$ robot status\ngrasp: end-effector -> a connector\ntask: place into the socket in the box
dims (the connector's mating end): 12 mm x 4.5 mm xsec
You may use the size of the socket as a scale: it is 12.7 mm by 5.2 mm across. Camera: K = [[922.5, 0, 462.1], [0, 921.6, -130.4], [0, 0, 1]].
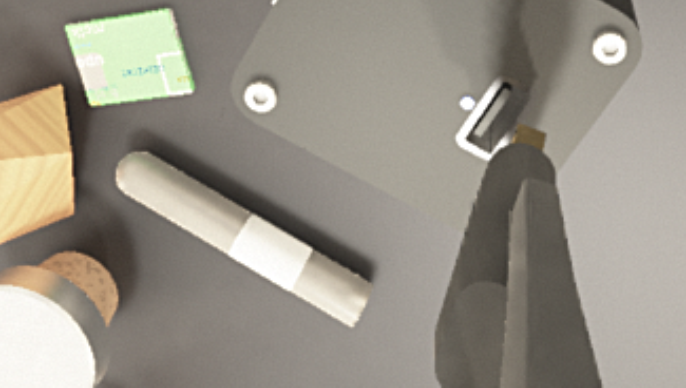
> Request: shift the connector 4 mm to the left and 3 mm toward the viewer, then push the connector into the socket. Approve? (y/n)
No. Swing the connector's back end 5.9° to the right and 8.9° away from the viewer, pivoting on its tip. Twist it 14.1° clockwise, as seen from its back end. Then make that move, and guide it straight in.

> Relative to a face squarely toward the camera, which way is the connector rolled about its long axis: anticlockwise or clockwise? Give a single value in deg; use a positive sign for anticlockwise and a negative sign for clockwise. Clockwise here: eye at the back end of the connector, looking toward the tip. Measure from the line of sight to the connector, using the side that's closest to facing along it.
-5.9
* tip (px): (520, 162)
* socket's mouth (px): (497, 118)
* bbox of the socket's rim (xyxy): [462, 80, 532, 155]
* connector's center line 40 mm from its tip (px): (482, 331)
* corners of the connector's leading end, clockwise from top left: (518, 122), (547, 132), (522, 202), (494, 191)
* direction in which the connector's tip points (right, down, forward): [0.16, -0.15, 0.98]
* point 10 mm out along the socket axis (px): (495, 156)
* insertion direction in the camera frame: [0.06, -0.30, 0.95]

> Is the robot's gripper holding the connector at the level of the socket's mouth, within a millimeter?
no
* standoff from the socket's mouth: 7 mm
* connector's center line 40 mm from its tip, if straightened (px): (519, 382)
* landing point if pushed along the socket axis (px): (520, 137)
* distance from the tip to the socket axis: 5 mm
